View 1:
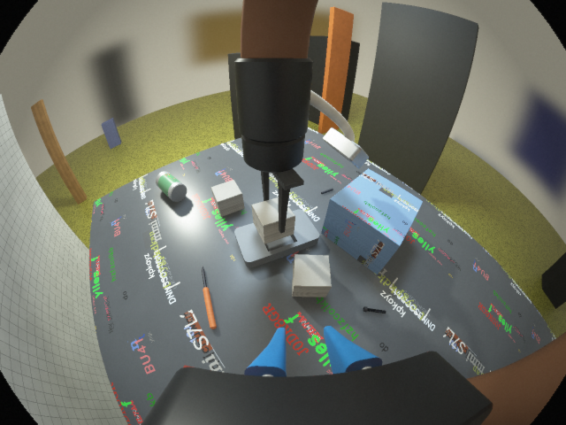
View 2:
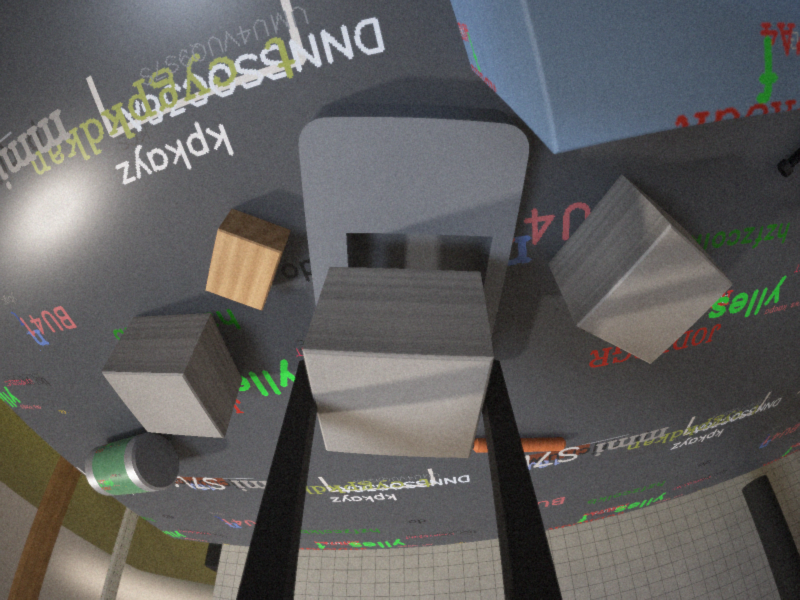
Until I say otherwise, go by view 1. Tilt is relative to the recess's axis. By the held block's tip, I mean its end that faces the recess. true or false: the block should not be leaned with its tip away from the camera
false
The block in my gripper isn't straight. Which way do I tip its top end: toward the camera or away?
Toward the camera.
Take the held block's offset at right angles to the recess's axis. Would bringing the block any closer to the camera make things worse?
No
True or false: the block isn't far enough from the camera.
False
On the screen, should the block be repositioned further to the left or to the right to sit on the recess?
It should be repositioned further to the right.
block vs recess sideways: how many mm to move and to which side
6.4 mm, right
